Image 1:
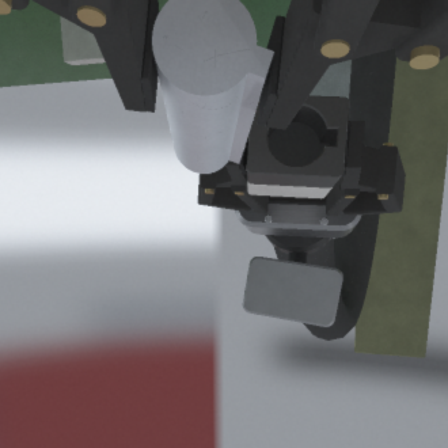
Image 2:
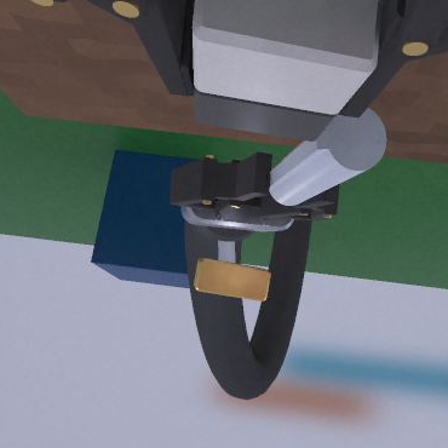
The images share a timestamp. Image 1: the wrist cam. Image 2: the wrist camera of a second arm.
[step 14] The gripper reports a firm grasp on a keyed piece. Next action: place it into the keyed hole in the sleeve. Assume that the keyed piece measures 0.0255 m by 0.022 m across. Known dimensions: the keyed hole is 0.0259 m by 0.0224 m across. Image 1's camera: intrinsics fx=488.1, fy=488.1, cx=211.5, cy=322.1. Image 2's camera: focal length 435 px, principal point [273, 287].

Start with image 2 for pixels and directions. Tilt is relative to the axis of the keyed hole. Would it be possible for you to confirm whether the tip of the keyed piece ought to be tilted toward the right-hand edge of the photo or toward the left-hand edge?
It ought to be tilted toward the left-hand edge.

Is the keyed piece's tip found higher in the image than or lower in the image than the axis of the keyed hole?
lower

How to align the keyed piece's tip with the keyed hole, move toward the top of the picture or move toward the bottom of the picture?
up

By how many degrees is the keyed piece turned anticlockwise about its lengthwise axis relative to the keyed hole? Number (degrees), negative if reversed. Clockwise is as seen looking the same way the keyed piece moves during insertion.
-15

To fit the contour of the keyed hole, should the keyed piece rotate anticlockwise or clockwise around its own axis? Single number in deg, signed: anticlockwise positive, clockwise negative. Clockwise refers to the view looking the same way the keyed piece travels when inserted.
15

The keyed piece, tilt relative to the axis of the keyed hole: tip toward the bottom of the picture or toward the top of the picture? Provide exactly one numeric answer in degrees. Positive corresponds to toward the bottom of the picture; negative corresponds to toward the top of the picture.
0

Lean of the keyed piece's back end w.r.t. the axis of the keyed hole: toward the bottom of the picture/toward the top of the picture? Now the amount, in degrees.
0 degrees
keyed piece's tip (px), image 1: [203, 143]
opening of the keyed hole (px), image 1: [297, 135]
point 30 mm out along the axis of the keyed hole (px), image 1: [306, 106]
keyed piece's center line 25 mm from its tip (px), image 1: [204, 120]
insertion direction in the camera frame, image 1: [0.08, -0.07, 0.99]
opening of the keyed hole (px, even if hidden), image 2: [262, 83]
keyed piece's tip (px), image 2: [356, 137]
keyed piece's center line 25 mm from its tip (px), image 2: [327, 157]
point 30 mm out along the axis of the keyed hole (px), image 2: [250, 119]
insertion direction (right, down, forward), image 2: [0.17, 0.02, -0.99]
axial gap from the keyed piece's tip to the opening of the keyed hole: 10.4 mm
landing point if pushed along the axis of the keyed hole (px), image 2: [369, 126]
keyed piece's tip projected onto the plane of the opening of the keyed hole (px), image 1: [206, 150]
